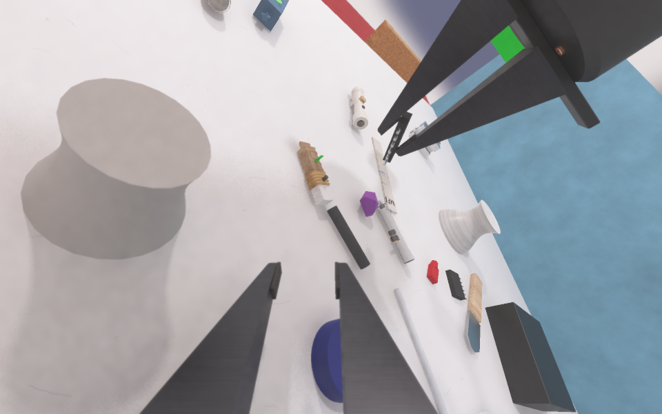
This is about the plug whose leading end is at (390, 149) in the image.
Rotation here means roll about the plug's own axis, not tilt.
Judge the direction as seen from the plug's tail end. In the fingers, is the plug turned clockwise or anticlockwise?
Clockwise

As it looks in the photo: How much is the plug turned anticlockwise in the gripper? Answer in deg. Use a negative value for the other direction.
28.7

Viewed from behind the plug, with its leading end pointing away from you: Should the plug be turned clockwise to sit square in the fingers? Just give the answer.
No
